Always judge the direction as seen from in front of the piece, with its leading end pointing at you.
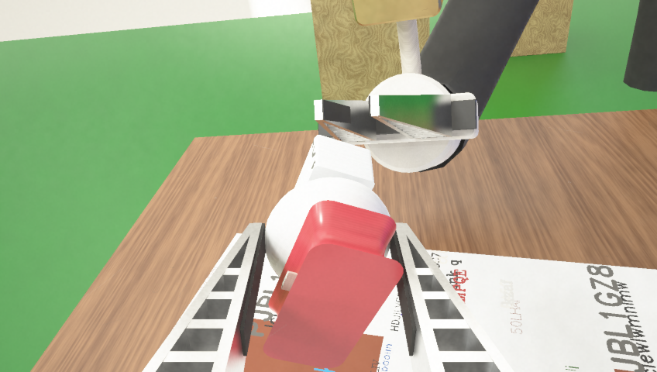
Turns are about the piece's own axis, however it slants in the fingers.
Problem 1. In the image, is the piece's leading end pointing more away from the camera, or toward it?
Away
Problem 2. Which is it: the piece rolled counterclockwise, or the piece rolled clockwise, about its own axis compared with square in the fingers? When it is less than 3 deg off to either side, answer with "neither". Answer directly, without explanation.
Counterclockwise
